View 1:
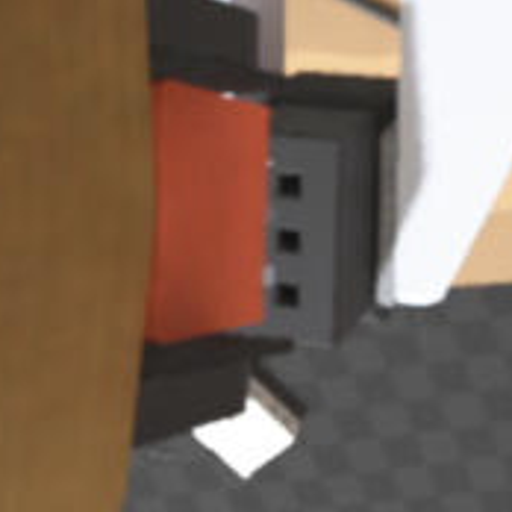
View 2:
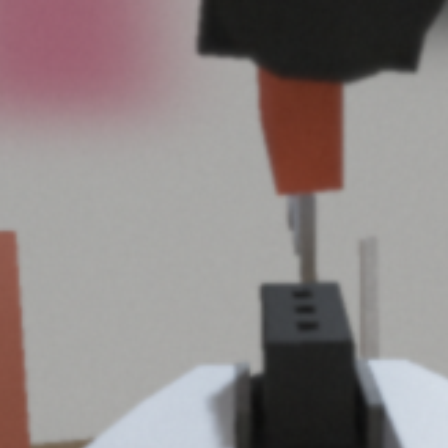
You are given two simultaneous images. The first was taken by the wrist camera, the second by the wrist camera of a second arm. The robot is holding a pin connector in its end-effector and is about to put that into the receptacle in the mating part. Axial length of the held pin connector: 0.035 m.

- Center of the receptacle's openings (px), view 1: (288, 240)
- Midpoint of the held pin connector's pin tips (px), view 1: (266, 214)
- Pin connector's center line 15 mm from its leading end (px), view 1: (212, 213)
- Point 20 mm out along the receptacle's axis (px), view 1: (212, 306)
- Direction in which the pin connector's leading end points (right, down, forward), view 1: [0.28, -0.01, 0.96]
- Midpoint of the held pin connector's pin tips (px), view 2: (301, 251)
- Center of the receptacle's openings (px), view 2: (304, 309)
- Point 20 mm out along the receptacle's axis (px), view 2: (302, 125)
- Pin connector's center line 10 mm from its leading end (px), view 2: (299, 162)
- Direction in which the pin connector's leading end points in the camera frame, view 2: [0.06, 0.78, 0.63]
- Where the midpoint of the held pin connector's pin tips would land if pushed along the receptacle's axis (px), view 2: (302, 324)
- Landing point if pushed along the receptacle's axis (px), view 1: (294, 192)

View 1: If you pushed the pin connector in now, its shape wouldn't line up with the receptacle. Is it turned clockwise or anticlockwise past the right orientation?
It's turned anticlockwise past it.

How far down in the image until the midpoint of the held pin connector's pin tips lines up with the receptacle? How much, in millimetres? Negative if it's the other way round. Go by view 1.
4

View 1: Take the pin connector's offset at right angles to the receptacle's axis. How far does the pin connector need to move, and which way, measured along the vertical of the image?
4 mm toward the bottom

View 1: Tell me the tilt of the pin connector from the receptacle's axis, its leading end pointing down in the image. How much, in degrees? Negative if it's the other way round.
14.7

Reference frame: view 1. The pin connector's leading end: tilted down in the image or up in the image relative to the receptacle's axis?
Down

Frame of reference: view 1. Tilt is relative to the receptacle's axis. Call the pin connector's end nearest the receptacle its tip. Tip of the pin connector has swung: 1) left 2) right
1

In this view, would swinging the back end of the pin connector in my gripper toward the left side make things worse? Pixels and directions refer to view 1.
No
